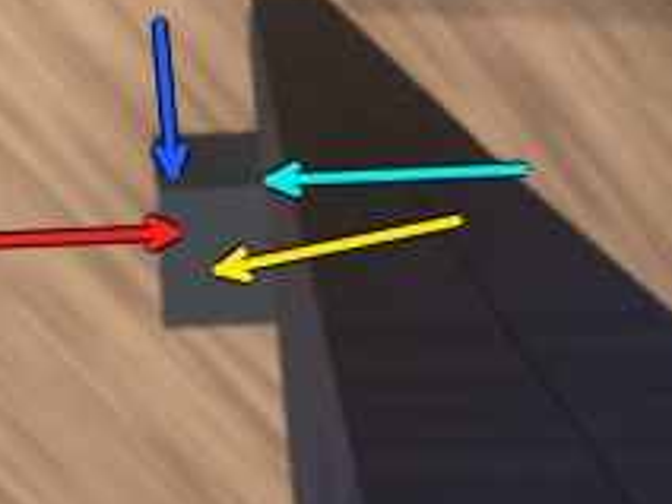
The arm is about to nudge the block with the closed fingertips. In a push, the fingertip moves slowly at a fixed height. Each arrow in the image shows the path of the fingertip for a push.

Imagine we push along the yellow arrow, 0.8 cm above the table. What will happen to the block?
It slides, and turns clockwise by about 30° (seen from above).
